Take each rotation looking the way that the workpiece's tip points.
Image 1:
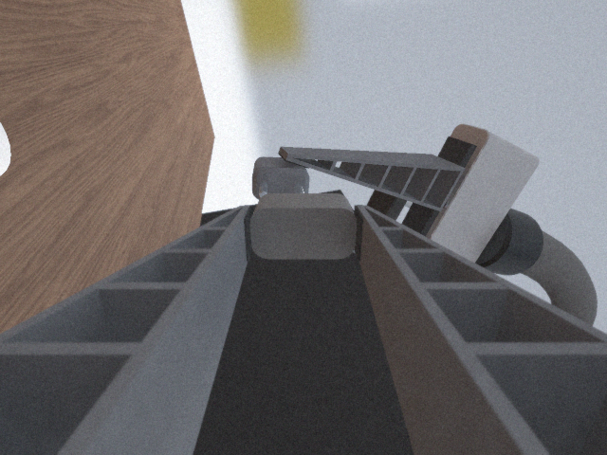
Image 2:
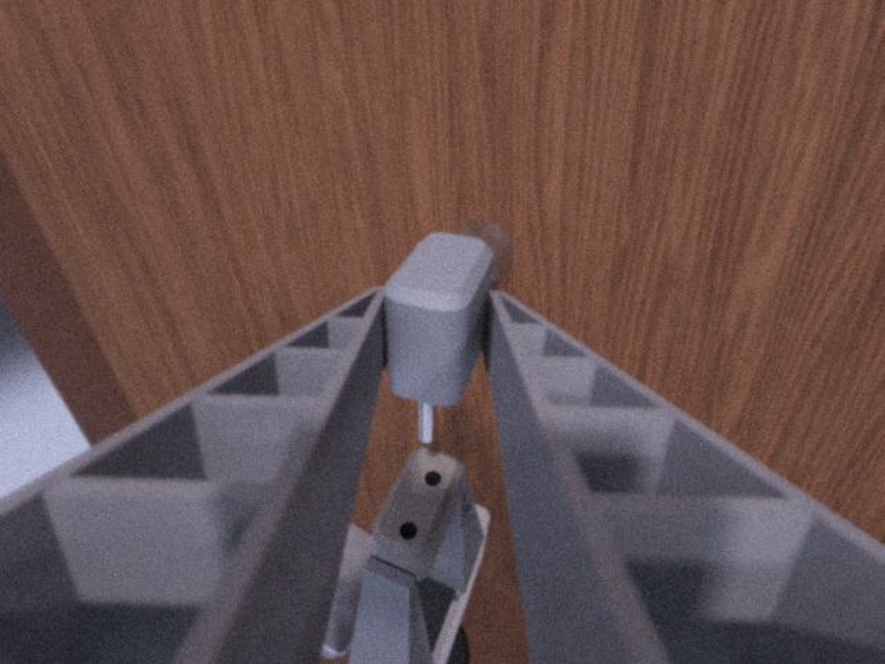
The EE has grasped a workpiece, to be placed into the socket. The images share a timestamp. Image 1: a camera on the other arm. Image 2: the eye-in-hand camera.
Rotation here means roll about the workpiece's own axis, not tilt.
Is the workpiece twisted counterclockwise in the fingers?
no
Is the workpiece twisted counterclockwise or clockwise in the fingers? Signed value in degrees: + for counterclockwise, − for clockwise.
-17
